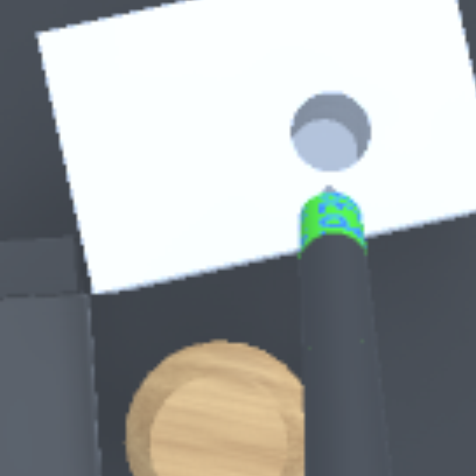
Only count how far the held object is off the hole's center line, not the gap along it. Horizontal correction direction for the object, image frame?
right

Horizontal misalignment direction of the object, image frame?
left

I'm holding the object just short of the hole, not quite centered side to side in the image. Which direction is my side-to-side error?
Leftward.

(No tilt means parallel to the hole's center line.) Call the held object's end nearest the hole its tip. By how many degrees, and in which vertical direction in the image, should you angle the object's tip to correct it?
28° down

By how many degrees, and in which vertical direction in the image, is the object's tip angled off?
28° up

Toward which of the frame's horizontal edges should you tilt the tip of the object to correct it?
Toward the bottom edge

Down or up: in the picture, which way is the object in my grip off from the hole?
down
